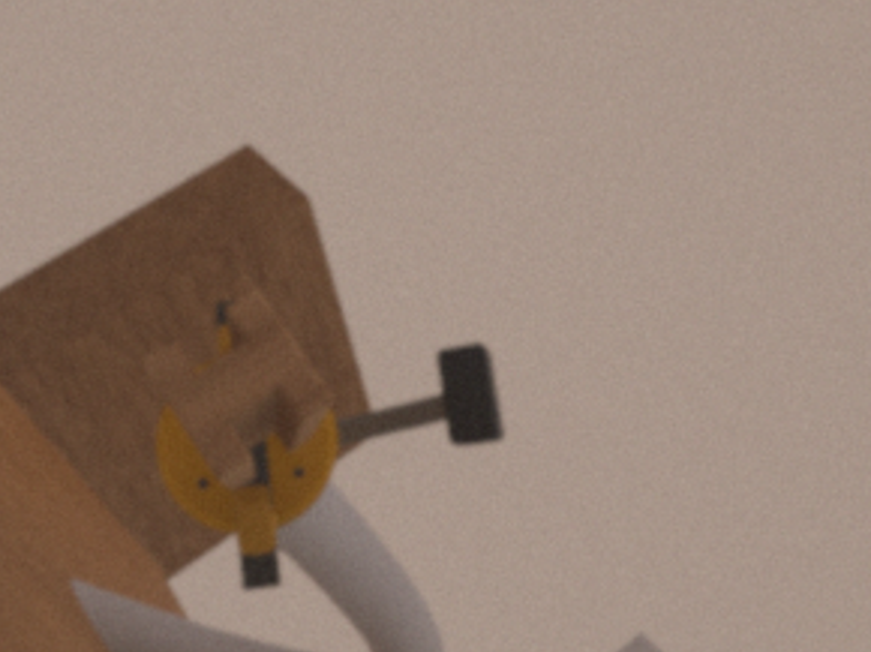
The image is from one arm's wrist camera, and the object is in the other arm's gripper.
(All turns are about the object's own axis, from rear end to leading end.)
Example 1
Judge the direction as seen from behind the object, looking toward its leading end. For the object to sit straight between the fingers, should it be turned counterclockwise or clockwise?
Counterclockwise
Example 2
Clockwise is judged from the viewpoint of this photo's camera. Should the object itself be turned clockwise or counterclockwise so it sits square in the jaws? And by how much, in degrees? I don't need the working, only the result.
Clockwise, 28 deg
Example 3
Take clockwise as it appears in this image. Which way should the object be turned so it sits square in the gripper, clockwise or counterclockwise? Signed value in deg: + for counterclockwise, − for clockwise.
-28
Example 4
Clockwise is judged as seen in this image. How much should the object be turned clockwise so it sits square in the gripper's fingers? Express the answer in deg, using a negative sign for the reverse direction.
28
